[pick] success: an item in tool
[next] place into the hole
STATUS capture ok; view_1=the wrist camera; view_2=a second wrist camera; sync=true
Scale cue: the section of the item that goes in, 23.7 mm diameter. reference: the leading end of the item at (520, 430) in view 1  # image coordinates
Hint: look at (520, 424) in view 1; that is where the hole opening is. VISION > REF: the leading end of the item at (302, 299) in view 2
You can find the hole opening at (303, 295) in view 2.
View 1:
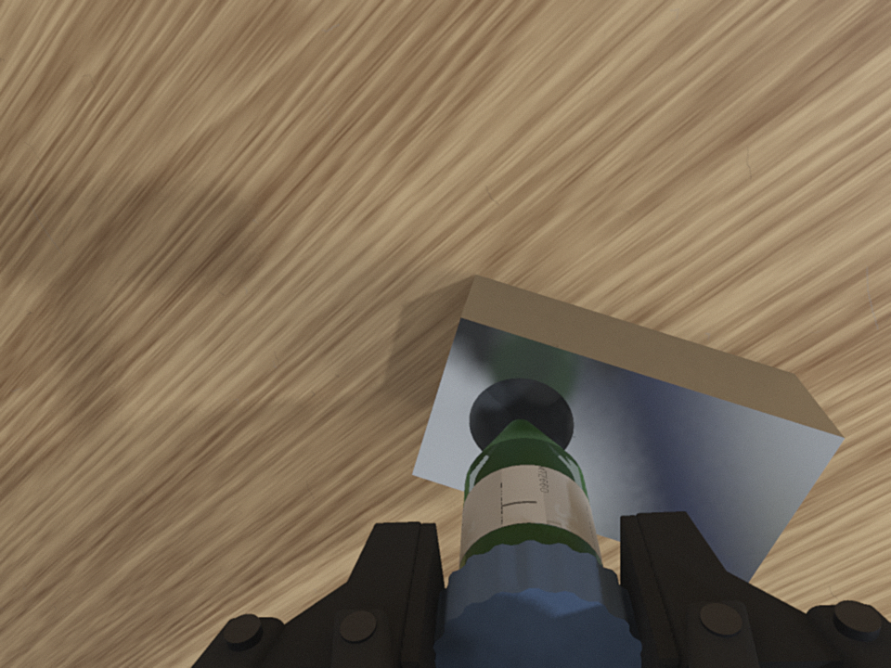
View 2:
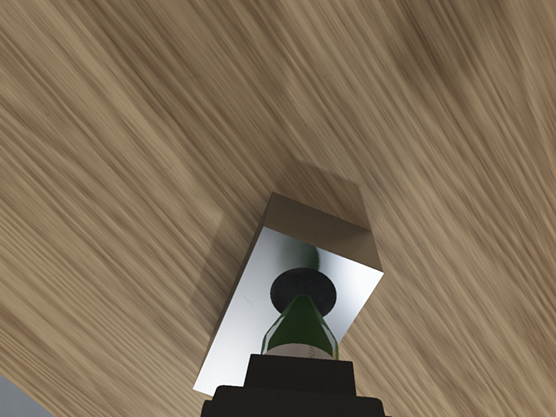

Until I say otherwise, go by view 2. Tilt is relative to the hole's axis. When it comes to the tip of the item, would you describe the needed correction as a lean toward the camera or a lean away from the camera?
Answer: Away
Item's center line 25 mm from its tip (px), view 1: (525, 500)
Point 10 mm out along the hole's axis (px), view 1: (518, 448)
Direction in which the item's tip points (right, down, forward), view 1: [0.07, -0.40, 0.91]
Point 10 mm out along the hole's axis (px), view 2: (302, 314)
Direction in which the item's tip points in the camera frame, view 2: [0.10, -0.50, 0.86]
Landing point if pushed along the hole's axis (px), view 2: (303, 295)
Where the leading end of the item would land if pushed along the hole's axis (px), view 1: (520, 424)
